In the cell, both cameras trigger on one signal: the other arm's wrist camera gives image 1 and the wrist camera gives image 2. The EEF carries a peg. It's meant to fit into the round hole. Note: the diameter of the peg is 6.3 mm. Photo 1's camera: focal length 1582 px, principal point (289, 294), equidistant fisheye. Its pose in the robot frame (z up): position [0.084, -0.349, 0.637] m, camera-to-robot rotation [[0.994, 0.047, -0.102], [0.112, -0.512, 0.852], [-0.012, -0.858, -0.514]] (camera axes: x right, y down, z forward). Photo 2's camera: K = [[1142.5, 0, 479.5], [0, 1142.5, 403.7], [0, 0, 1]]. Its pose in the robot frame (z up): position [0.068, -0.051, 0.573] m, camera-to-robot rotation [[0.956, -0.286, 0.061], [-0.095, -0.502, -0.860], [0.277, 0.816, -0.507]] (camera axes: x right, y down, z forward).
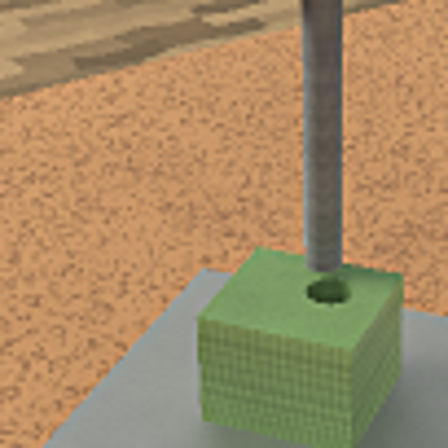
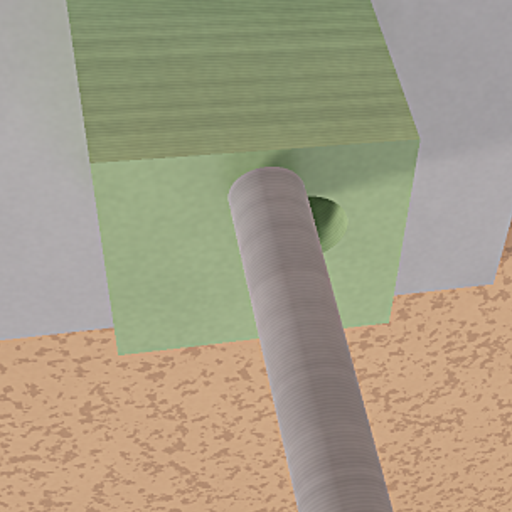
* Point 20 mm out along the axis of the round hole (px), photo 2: (353, 415)
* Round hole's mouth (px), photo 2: (303, 228)
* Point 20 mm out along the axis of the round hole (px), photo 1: (330, 182)
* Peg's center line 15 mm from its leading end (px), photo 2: (302, 338)

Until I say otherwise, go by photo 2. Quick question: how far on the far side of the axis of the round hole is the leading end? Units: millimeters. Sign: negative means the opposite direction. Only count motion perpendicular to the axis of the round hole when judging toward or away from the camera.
-6.7

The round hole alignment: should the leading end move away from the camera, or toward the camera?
Away
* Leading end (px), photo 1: (323, 263)
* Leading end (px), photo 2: (266, 194)
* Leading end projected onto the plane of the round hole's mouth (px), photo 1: (323, 270)
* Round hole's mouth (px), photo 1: (330, 291)
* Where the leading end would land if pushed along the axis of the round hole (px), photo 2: (263, 182)
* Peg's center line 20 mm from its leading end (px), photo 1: (322, 155)

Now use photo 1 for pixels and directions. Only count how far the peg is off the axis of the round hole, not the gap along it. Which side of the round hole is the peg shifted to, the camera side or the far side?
The far side, 6.9 mm.

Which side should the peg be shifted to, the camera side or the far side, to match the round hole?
The camera side, 6.9 mm.
